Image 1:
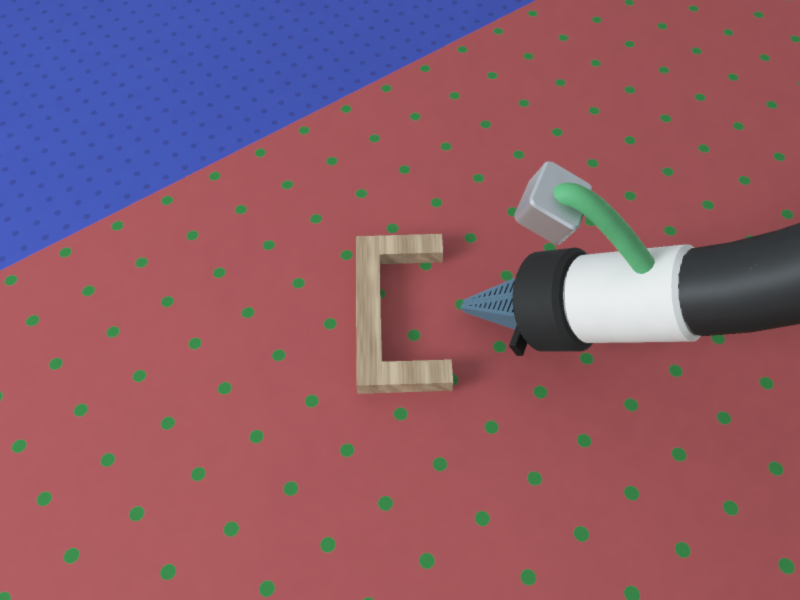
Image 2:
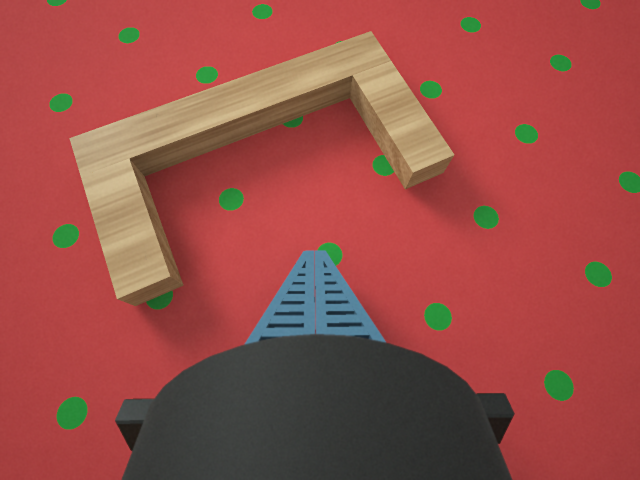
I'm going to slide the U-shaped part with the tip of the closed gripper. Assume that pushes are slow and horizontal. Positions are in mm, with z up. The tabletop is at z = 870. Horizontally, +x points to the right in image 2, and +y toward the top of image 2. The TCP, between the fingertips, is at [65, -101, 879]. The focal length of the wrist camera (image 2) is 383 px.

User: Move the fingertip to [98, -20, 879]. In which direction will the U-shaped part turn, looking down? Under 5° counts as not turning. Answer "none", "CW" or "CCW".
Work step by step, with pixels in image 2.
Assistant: The push goes from [314, 257] to [391, 81].
In image 2, it goes mostly up.
The center of mass is at [254, 136].
The push's line passes right of the center of mass.
Pushing up, right of the center of mass, turns it counterclockwise.
Answer: CCW

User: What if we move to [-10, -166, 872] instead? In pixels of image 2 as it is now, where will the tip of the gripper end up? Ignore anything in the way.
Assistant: [86, 453]
